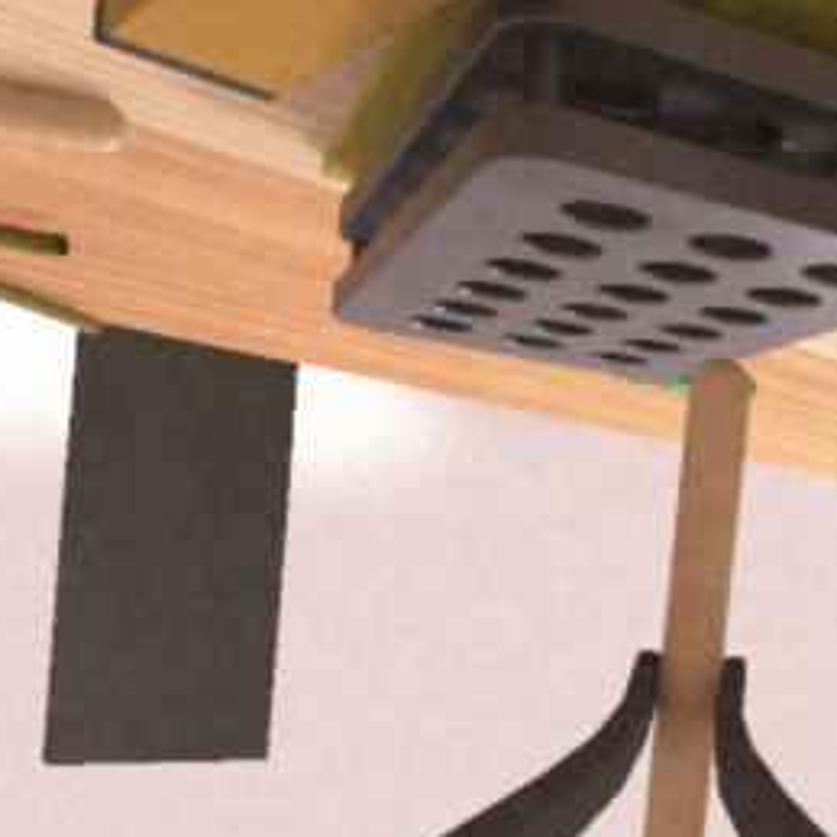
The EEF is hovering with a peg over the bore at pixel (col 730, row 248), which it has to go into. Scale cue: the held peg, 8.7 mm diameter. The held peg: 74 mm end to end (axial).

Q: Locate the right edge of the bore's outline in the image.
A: (771, 253)
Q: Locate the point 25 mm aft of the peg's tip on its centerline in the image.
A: (704, 539)
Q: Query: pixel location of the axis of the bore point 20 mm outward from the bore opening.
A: (716, 399)
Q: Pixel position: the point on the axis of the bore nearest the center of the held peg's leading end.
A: (721, 348)
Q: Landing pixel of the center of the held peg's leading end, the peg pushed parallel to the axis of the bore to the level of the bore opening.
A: (732, 262)
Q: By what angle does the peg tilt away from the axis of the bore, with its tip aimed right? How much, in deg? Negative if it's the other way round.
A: 1
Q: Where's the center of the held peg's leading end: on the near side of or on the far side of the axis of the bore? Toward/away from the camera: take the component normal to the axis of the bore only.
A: far side
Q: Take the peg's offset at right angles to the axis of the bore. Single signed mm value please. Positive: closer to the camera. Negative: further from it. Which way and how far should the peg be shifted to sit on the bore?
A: 7
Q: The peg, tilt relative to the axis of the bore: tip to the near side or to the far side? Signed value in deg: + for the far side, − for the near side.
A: -3
